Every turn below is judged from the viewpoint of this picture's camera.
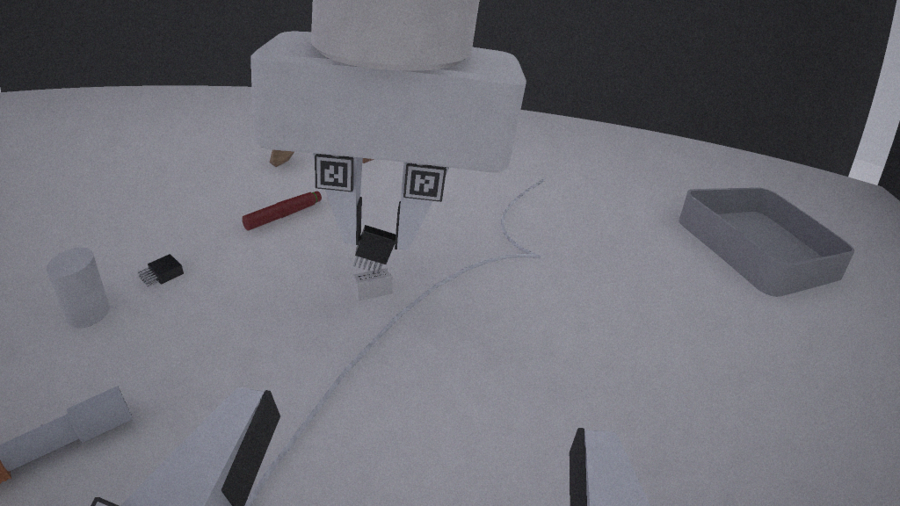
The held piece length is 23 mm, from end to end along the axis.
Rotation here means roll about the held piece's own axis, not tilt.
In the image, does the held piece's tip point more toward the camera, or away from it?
away
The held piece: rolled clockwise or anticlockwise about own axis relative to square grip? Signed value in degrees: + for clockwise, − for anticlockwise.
-4
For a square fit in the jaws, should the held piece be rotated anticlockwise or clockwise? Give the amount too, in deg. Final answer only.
clockwise, 4 degrees
